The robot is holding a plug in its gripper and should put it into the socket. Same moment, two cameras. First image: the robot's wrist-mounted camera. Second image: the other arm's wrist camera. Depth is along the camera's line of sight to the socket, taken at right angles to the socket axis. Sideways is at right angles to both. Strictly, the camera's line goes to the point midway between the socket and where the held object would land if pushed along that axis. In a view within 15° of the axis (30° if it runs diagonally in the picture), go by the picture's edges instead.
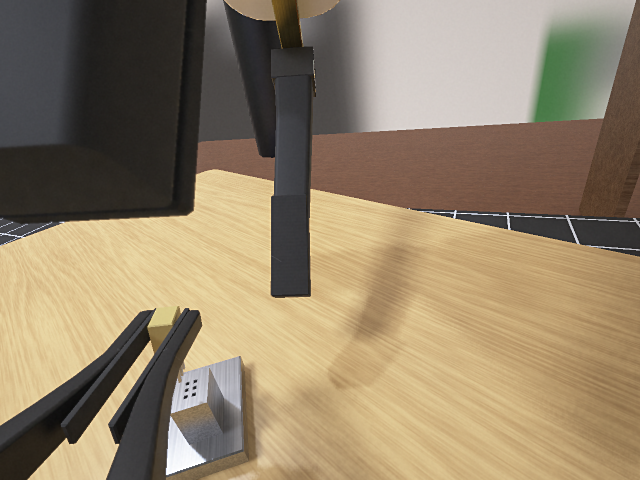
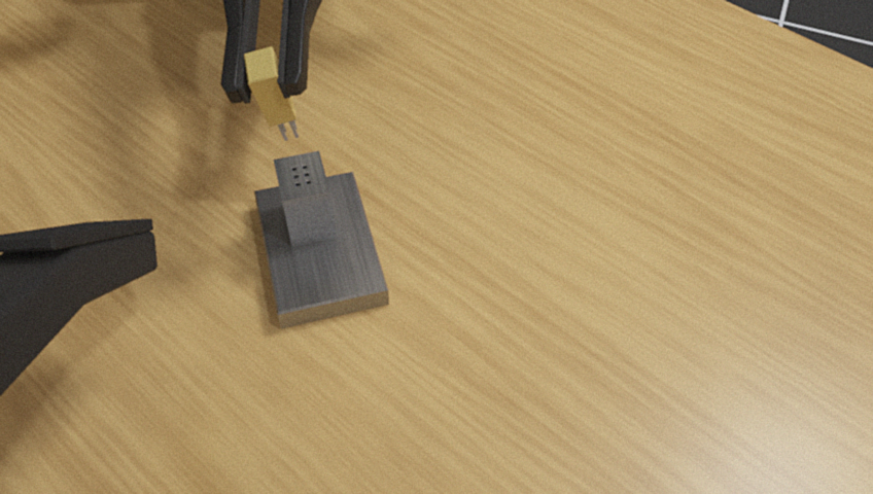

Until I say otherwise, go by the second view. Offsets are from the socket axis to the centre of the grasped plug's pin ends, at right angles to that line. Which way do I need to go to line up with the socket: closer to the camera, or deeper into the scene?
Closer to the camera.
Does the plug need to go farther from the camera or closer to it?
Closer to the camera, by 4 mm.
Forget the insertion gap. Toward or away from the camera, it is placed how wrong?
Too far away from the camera
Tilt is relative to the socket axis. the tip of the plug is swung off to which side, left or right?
right
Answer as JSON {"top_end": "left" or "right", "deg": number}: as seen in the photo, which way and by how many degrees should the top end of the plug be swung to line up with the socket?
{"top_end": "right", "deg": 10}
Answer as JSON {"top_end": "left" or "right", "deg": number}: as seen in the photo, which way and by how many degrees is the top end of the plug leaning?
{"top_end": "left", "deg": 10}
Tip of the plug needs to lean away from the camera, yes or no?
No
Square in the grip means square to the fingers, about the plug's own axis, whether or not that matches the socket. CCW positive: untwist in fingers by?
-11°
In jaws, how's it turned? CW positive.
-11°
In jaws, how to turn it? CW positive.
+11°
